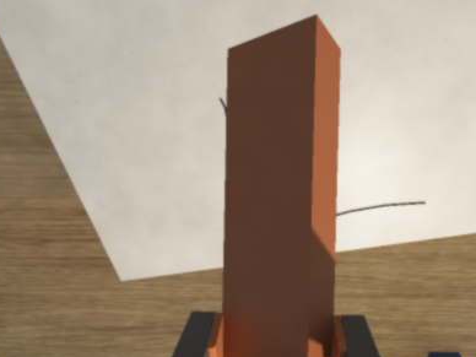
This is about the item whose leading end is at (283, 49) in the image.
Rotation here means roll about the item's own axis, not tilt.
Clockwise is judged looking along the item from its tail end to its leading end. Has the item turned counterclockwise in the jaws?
yes
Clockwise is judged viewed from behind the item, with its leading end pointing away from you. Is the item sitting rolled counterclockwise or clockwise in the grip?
counterclockwise
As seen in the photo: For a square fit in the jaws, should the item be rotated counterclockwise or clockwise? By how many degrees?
clockwise, 31 degrees
